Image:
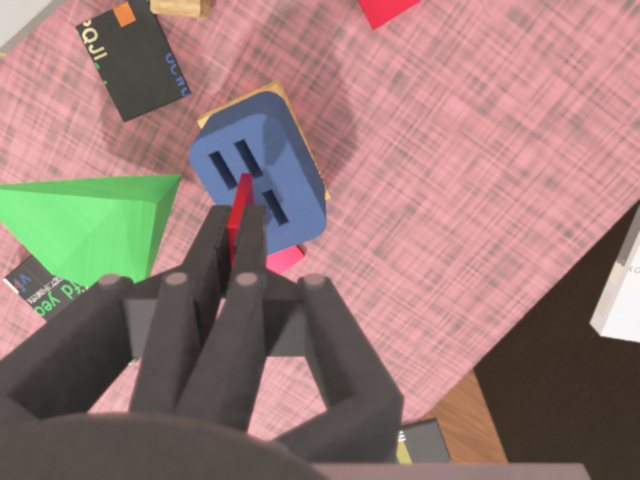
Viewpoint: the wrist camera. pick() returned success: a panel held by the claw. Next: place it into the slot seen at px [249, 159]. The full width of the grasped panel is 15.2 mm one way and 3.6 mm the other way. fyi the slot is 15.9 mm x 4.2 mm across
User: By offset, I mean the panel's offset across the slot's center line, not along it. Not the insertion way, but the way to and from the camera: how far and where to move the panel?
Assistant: 5.0 mm closer to the camera
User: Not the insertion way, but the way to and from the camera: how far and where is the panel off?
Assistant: 5.0 mm too far from the camera
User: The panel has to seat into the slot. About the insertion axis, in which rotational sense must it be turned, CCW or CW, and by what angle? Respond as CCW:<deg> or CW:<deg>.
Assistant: CCW:24
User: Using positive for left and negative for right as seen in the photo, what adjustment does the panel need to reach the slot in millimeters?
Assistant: +2.9 mm
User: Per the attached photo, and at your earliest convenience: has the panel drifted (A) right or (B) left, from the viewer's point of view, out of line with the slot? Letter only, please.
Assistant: A
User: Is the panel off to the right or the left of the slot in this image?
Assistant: The right
